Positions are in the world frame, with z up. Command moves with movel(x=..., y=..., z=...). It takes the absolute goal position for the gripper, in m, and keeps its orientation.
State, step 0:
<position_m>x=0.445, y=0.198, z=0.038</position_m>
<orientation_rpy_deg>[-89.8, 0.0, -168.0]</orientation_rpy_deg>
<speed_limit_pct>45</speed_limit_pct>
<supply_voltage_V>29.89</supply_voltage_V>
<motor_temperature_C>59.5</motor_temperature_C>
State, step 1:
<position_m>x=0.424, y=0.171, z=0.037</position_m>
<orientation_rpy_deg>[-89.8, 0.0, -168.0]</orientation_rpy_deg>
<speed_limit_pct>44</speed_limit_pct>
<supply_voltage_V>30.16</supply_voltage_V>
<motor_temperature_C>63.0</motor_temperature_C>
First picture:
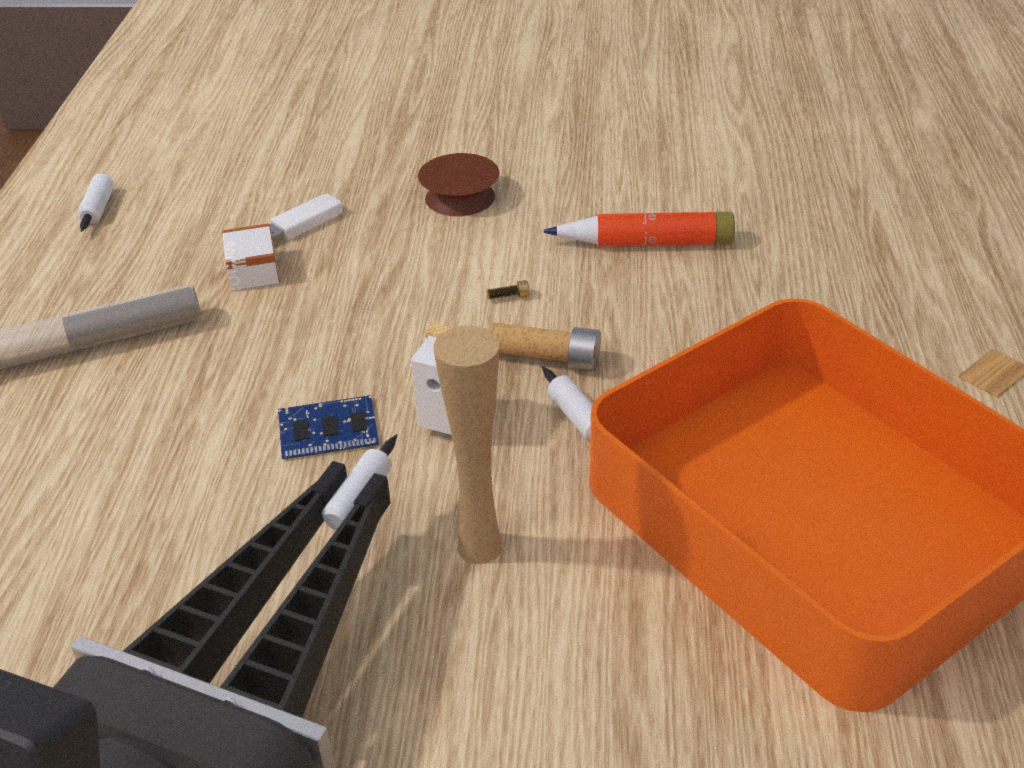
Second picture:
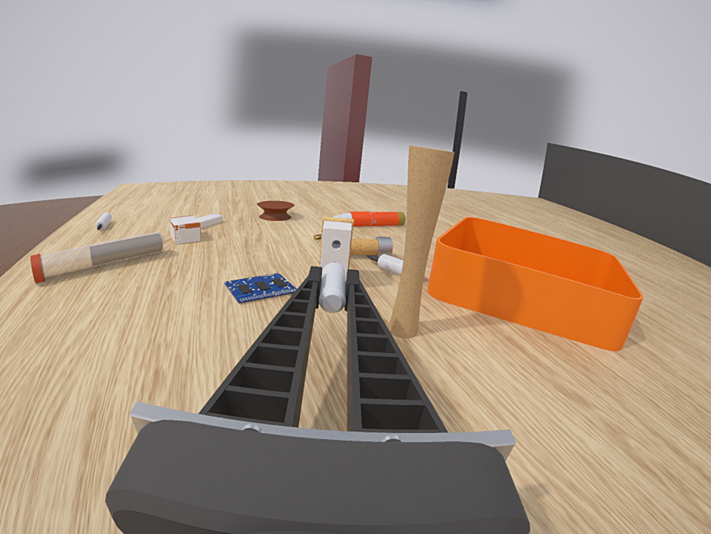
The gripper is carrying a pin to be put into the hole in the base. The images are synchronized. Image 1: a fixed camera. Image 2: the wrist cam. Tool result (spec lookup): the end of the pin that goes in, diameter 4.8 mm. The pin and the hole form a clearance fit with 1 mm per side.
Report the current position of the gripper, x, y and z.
x=0.424, y=0.171, z=0.037
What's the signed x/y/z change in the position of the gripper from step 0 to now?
x=-0.021, y=-0.027, z=-0.001
